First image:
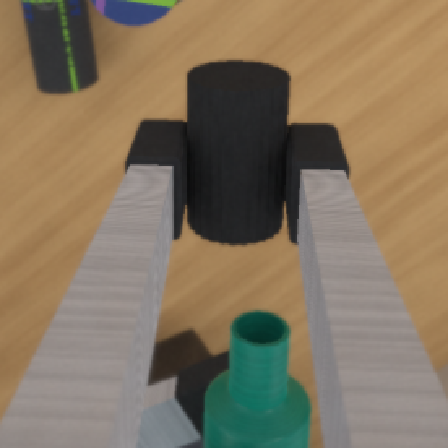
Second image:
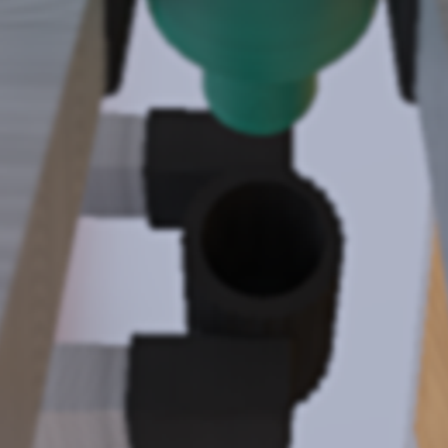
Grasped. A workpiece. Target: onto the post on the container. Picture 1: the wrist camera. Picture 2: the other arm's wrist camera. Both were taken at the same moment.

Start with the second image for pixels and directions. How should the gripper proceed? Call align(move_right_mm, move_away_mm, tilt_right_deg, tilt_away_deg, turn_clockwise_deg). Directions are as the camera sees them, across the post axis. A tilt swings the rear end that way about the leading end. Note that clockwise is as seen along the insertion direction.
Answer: align(-0.6, 4.9, 0, 0, 0)
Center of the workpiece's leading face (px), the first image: [234, 220]
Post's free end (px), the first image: [260, 327]
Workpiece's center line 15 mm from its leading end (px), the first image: [236, 138]
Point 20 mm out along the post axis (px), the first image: [264, 227]
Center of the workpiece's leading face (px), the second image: [262, 238]
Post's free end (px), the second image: [260, 82]
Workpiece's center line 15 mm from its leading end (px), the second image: [261, 301]
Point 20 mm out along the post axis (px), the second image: [258, 187]
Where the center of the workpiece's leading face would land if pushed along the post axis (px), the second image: [265, 131]
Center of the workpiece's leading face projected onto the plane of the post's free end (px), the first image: [232, 324]
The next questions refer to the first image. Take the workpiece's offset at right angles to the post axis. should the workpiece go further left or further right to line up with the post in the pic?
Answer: further right
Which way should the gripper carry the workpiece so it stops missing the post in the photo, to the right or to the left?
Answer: It should carry it to the right.
